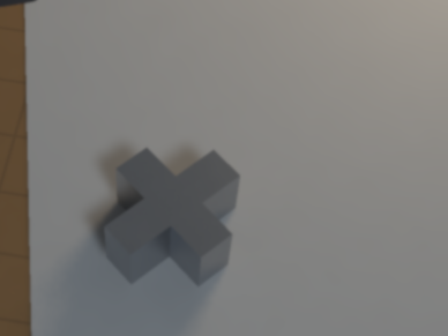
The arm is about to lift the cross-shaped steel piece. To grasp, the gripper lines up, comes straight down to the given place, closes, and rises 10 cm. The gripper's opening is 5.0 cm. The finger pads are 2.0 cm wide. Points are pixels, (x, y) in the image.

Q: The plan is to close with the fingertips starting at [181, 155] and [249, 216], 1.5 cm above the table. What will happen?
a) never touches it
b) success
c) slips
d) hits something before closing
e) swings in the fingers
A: b
